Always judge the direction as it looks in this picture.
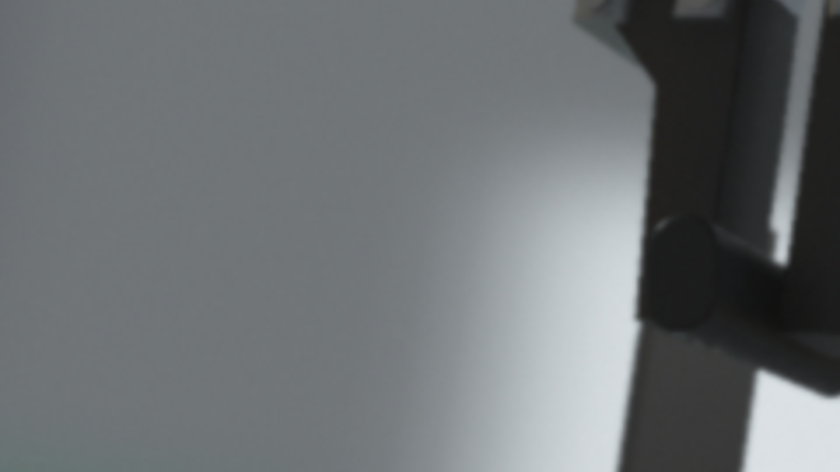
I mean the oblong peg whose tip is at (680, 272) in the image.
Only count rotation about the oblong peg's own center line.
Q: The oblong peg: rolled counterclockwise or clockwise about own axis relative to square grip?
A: counterclockwise
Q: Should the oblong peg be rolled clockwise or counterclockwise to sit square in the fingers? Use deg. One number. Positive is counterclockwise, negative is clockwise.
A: -9
